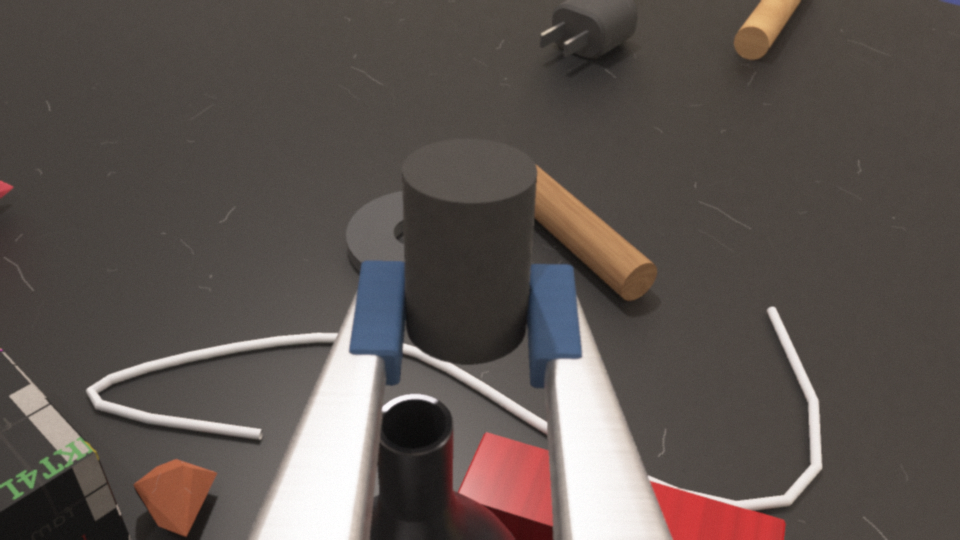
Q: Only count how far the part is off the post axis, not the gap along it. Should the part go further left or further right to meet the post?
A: left
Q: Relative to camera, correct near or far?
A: Near
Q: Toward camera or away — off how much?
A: 7.2 mm away from the camera.
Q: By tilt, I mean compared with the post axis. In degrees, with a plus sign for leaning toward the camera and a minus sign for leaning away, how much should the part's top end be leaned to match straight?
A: +5°
